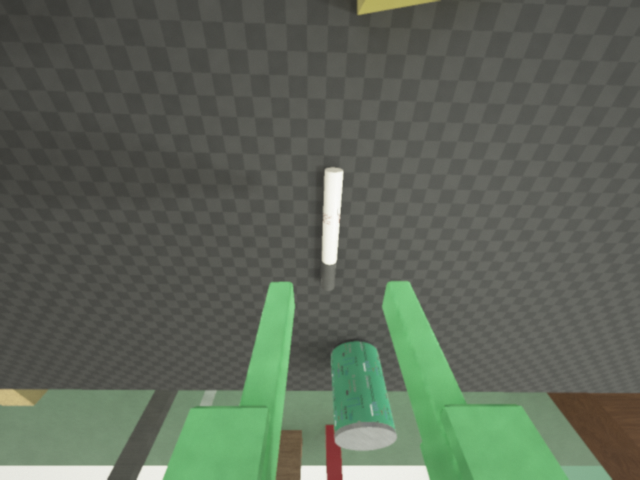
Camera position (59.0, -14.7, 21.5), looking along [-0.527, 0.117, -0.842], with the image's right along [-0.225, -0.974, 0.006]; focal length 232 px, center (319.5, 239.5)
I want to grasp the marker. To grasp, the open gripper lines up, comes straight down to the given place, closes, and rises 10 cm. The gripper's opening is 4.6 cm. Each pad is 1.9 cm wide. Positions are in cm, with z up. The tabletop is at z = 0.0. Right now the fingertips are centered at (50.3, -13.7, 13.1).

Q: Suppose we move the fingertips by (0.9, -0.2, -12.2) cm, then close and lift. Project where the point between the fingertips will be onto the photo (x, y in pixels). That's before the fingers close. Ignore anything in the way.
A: (329, 190)

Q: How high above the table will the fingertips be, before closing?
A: 0.9 cm

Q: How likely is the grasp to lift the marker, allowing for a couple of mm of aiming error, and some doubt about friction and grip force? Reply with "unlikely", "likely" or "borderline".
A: borderline
